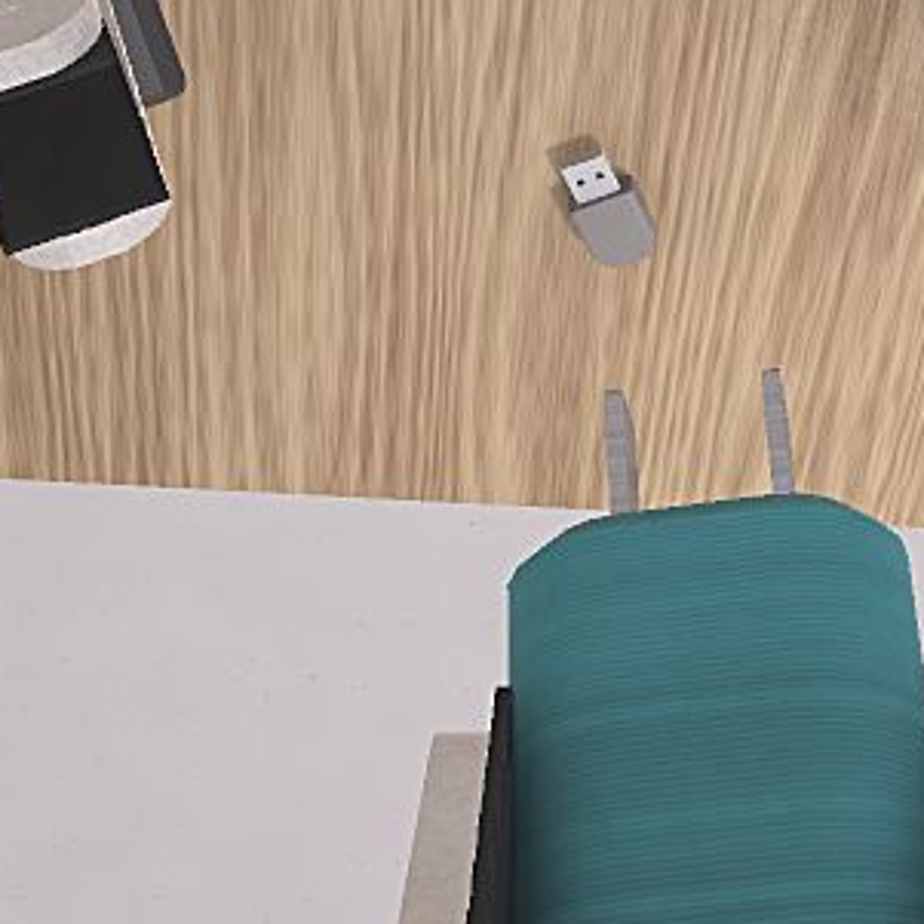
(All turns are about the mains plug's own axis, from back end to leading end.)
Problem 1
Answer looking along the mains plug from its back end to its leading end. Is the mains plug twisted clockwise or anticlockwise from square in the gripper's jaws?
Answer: Anticlockwise
